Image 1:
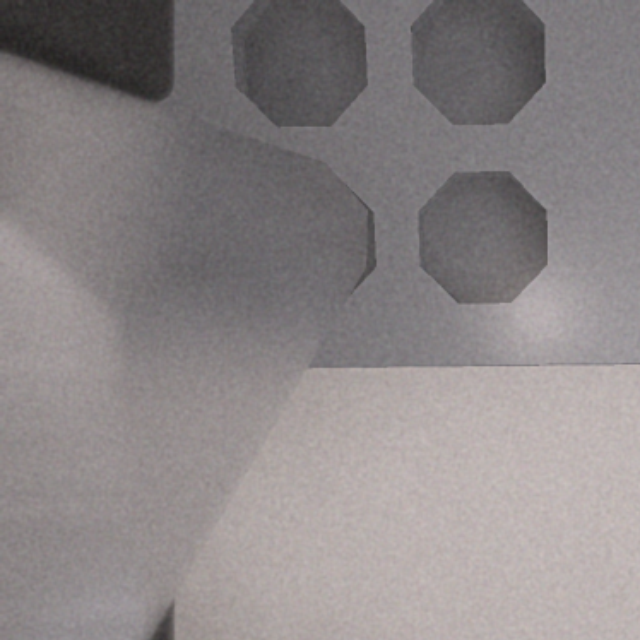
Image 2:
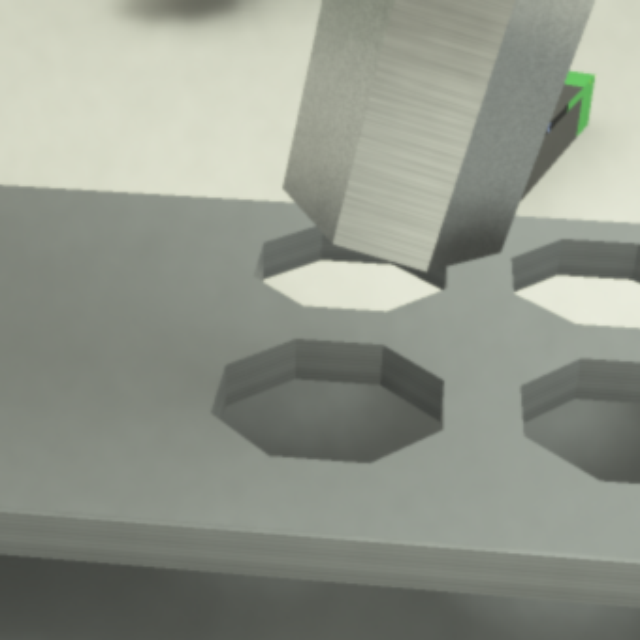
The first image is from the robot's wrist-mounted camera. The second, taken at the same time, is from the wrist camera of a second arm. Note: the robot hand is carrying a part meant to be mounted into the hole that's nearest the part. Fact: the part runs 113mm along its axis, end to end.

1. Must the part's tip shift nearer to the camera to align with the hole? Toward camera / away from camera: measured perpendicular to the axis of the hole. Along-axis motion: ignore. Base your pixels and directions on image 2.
no

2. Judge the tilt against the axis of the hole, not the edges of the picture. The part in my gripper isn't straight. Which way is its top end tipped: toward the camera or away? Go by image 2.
Toward the camera.

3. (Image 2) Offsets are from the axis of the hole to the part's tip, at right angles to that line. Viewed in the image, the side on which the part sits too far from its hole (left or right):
Right

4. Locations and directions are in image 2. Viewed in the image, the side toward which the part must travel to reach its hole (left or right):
Left

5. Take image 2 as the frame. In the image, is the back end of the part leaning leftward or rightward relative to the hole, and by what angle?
Rightward, 10°
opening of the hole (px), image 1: (311, 240)
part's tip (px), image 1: (296, 232)
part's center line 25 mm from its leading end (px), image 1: (268, 241)
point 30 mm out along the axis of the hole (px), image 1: (252, 221)
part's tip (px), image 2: (399, 195)
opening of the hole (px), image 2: (330, 396)
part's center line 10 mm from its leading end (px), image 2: (421, 118)
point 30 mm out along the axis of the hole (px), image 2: (338, 171)
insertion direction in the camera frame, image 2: [-0.02, 0.83, 0.56]
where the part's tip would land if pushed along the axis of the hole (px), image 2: (385, 407)
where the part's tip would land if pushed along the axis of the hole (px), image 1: (343, 248)
